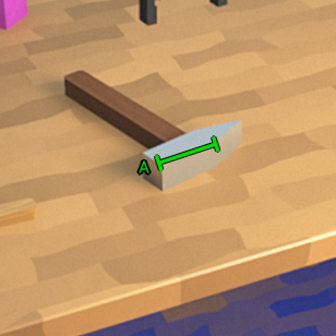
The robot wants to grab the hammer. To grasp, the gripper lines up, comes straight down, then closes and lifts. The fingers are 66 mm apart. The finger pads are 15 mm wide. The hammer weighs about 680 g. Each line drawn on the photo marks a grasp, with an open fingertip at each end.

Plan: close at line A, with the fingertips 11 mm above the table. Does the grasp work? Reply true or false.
false
